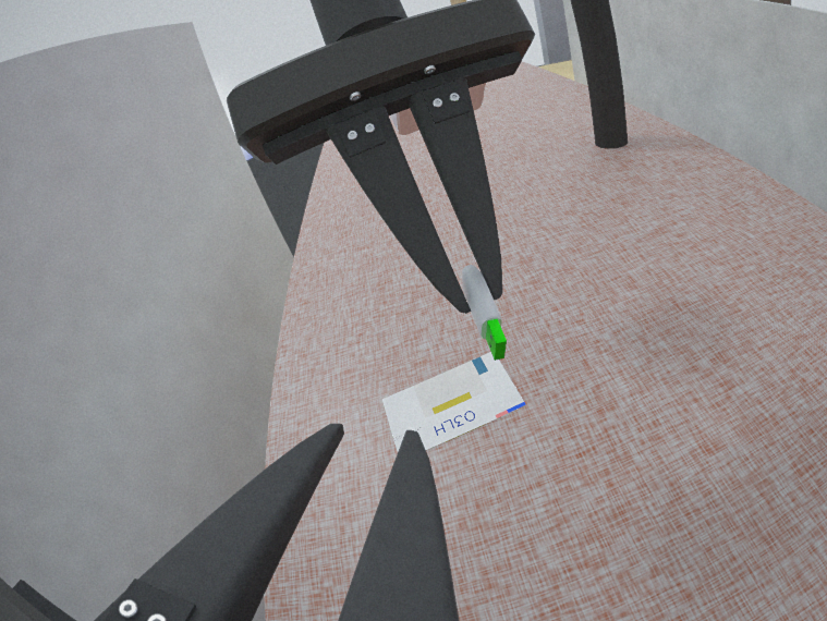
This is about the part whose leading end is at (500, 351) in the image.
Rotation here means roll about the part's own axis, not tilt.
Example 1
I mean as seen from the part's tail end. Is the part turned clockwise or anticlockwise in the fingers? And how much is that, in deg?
Anticlockwise, 13°
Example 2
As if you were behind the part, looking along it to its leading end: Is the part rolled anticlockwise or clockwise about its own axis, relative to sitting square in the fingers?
Anticlockwise
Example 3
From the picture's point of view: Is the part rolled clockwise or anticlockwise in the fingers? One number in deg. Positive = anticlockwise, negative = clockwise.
-13
